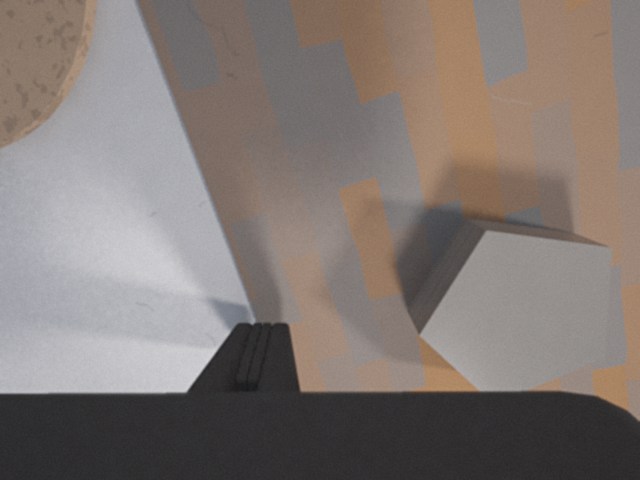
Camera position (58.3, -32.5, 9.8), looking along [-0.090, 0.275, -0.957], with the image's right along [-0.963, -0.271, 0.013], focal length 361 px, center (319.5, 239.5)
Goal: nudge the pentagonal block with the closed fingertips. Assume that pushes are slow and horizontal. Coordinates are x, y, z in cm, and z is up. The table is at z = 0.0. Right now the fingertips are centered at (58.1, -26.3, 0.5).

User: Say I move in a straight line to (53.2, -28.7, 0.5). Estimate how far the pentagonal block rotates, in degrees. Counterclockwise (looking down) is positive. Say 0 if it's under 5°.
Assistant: 0

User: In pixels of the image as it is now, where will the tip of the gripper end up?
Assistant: (450, 312)

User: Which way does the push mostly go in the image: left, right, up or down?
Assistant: right
